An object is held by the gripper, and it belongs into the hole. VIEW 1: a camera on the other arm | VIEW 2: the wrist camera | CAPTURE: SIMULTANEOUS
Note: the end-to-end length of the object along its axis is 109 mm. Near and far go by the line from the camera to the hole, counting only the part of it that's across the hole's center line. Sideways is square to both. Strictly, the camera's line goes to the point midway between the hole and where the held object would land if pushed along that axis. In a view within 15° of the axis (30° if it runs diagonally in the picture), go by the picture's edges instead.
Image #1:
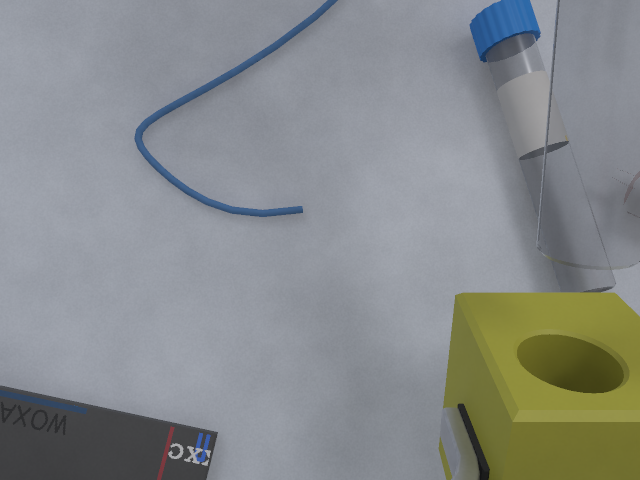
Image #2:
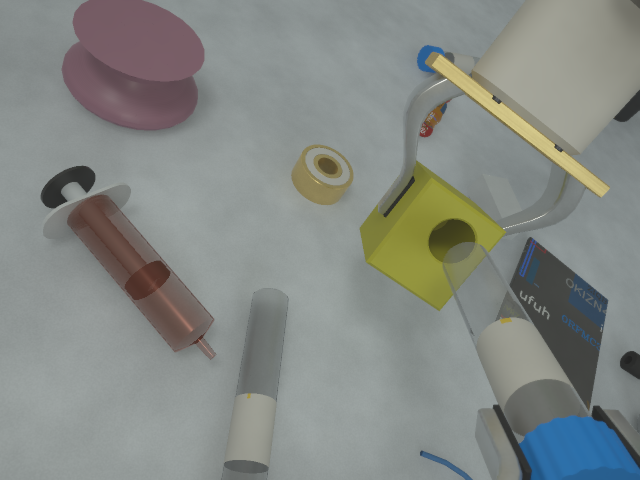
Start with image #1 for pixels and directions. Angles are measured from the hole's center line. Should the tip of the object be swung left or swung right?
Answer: It should be swung left.
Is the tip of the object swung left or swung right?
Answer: It's swung right.
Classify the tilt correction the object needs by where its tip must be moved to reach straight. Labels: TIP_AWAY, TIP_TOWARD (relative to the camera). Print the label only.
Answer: TIP_AWAY
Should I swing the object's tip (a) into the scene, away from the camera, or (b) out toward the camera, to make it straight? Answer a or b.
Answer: a
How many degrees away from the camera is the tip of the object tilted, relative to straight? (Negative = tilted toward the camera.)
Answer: -2.9°
